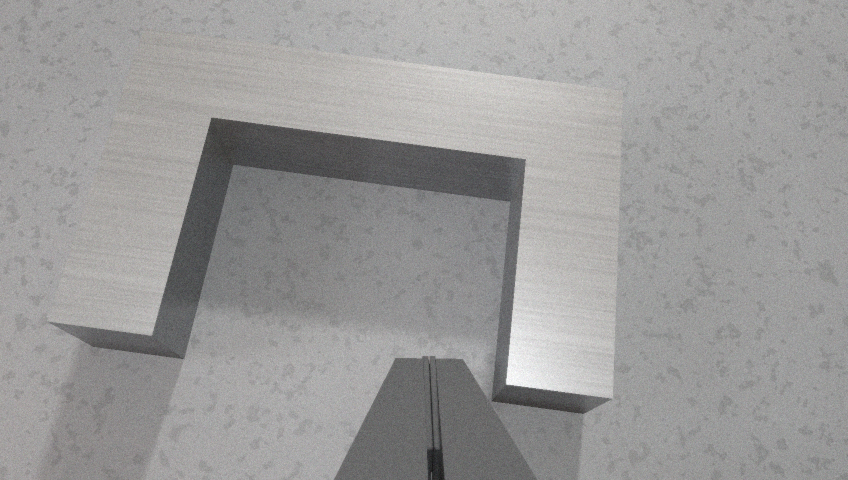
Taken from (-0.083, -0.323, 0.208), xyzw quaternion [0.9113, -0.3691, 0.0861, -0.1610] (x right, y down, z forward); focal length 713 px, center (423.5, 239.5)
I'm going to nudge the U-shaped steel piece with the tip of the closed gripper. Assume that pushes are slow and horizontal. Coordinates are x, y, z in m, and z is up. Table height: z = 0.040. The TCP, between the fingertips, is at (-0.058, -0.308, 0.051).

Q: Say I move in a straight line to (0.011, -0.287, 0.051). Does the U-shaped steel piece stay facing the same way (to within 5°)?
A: No.
